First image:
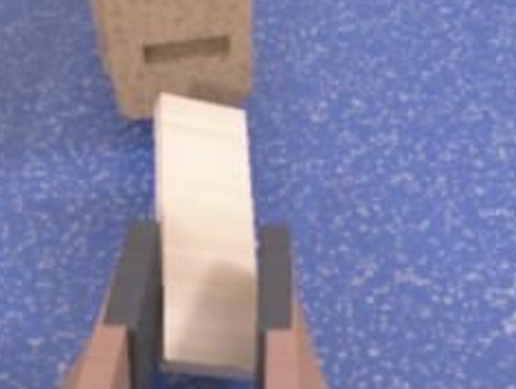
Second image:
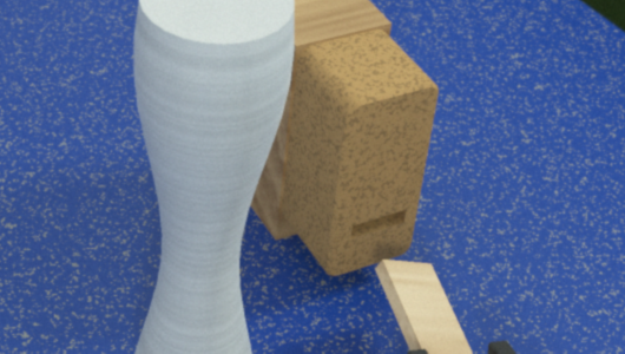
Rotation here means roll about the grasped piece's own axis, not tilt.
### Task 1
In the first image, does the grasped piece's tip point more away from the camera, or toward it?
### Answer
away
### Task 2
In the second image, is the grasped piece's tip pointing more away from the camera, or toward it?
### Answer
away
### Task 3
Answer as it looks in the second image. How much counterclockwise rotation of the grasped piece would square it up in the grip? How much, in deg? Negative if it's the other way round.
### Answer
21
